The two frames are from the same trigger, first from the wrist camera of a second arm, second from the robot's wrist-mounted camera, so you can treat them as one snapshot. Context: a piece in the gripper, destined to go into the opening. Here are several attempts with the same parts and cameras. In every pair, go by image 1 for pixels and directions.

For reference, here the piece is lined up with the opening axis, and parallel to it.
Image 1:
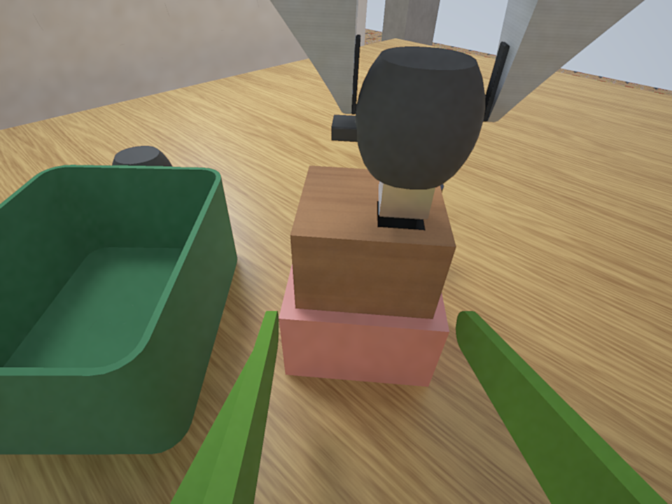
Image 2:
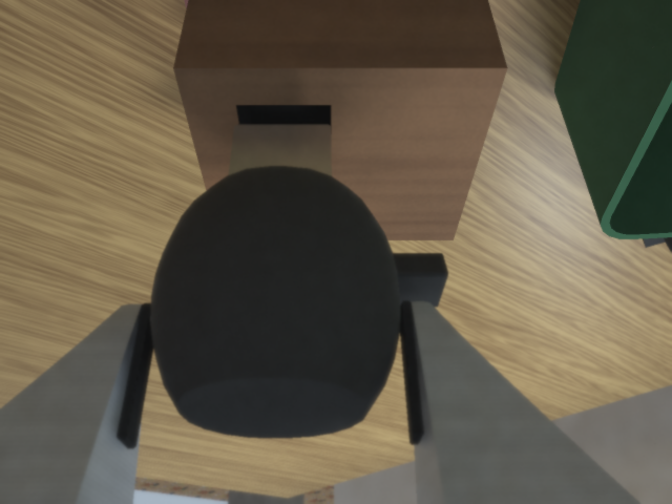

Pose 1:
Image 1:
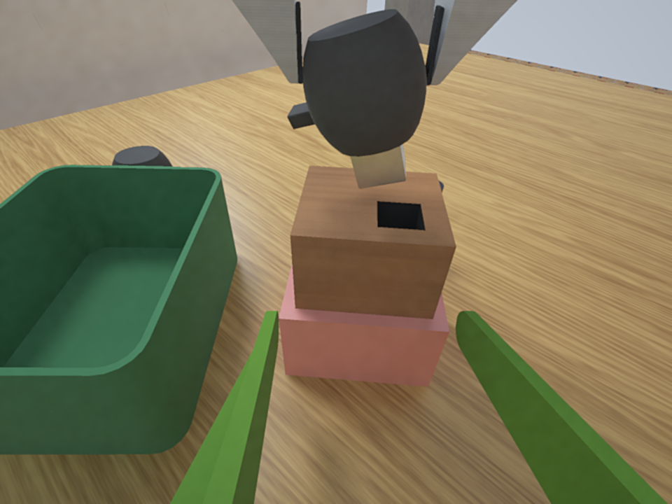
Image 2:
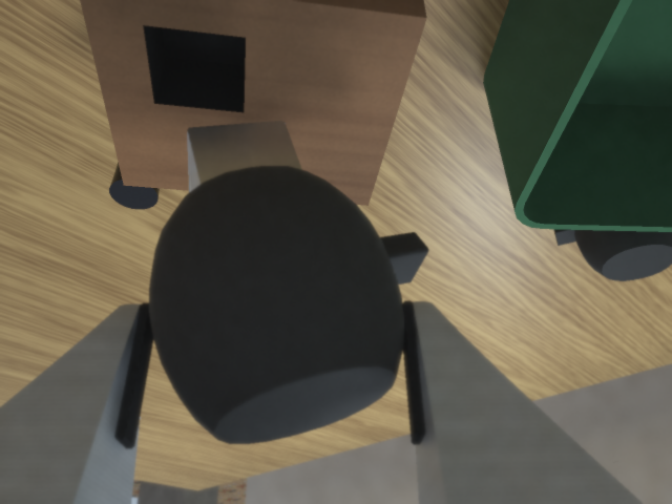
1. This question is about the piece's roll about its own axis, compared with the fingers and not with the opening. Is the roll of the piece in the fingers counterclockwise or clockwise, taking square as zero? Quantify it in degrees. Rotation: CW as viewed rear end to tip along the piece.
11° clockwise

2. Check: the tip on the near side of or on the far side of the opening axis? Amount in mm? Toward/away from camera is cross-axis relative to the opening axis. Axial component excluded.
7.1 mm to the far side

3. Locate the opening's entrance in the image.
[400, 215]

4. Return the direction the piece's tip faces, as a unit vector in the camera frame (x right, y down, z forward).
[0.26, 0.75, 0.61]

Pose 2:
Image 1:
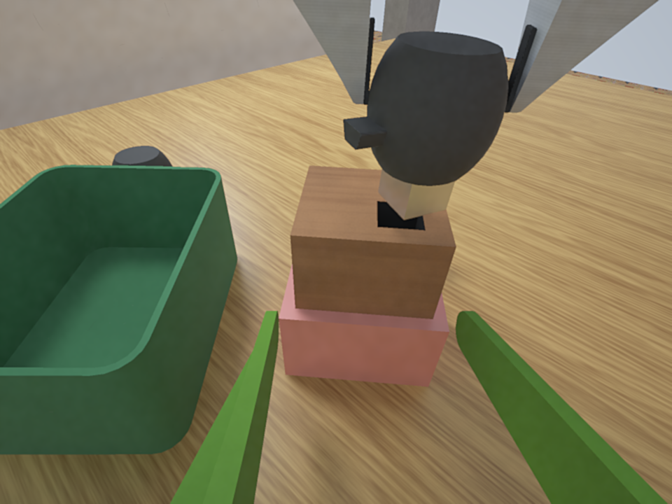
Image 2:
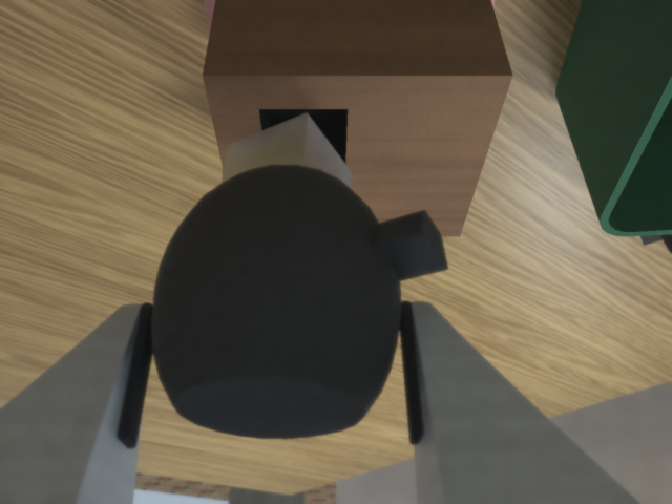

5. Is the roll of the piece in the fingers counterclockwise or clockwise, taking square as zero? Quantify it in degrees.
29° counterclockwise

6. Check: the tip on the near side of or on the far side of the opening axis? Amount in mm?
4.9 mm to the near side

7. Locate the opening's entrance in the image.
[400, 215]

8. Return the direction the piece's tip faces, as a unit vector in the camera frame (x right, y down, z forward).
[-0.07, 0.75, 0.66]

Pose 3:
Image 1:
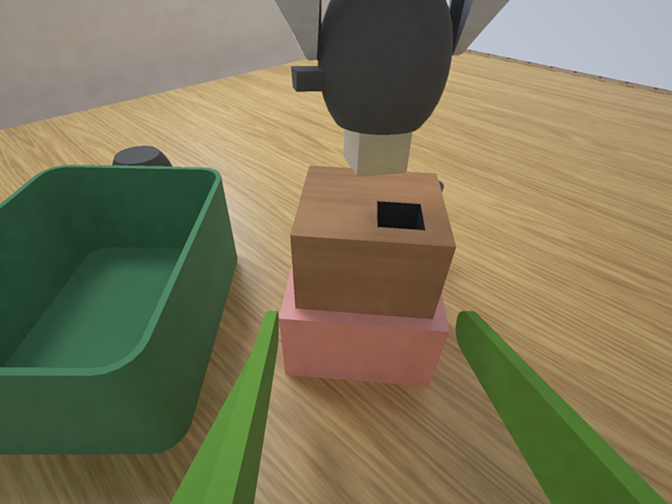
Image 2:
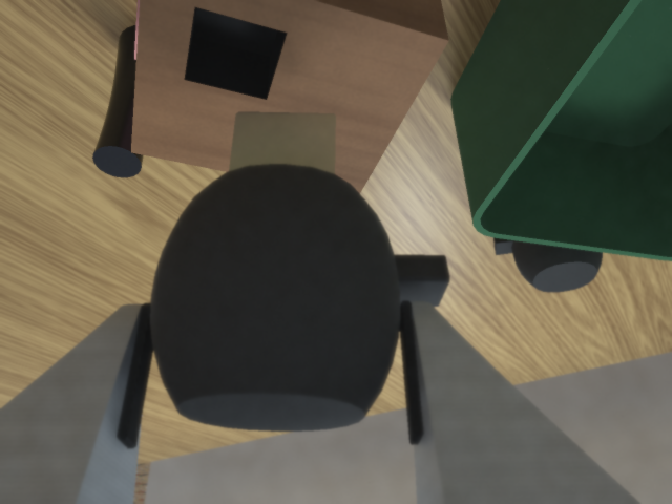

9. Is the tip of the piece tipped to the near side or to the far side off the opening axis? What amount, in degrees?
6° to the near side

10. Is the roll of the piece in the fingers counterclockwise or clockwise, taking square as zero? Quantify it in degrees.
0°

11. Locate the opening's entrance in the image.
[400, 215]

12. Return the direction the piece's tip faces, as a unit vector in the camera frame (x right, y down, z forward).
[-0.03, 0.82, 0.57]

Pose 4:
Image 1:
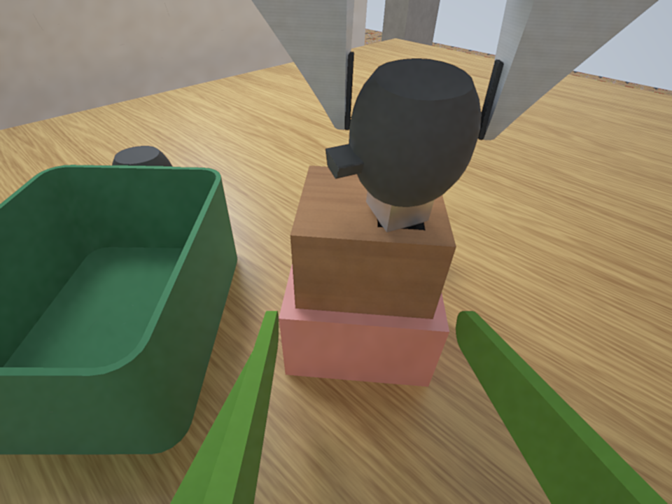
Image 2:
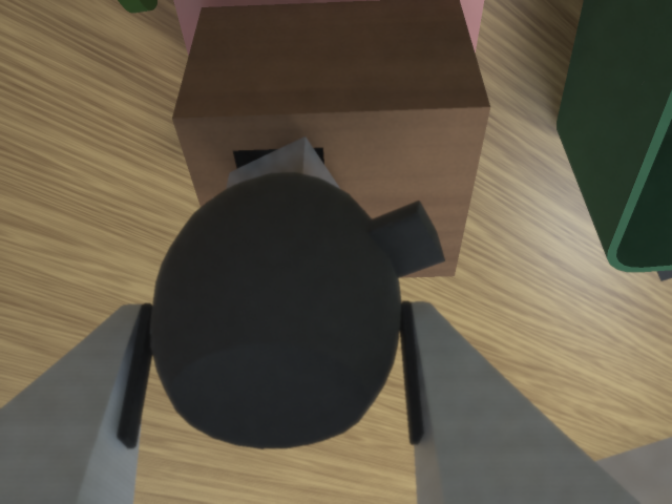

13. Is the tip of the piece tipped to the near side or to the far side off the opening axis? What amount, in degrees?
8° to the far side

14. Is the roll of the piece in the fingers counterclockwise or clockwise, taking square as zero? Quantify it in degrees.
29° counterclockwise

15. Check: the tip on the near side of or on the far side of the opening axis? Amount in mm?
1.0 mm to the near side

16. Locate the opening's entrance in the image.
[400, 215]

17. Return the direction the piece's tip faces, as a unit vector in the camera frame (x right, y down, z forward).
[-0.02, 0.66, 0.75]
